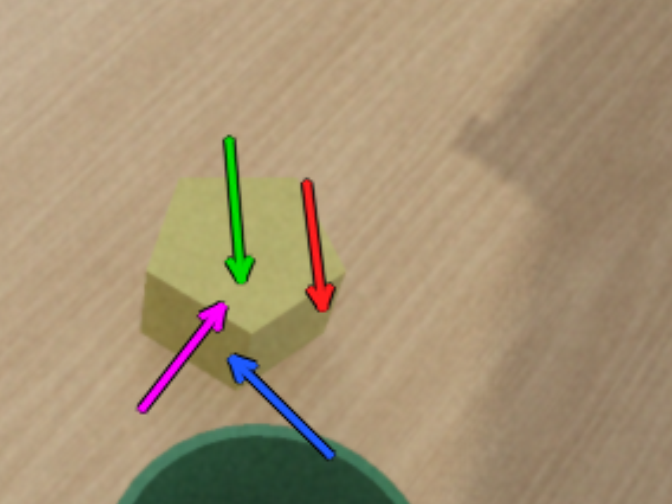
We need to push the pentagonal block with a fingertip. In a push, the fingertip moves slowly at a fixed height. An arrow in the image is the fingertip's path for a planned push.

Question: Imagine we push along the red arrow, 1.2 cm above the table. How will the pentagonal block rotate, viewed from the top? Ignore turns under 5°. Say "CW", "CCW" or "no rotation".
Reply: CW

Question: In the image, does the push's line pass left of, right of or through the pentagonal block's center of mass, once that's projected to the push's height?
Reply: Right of it

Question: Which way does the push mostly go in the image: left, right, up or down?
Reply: down
